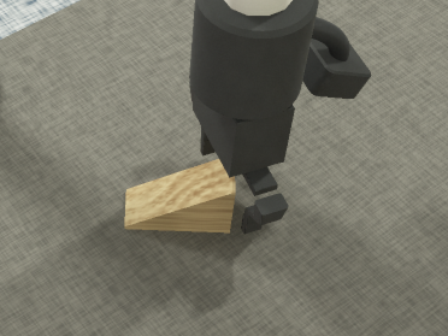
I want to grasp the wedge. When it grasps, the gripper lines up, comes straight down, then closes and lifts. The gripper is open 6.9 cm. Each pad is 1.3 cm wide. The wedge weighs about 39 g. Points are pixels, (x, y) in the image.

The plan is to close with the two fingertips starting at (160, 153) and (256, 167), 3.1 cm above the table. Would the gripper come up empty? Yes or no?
Yes
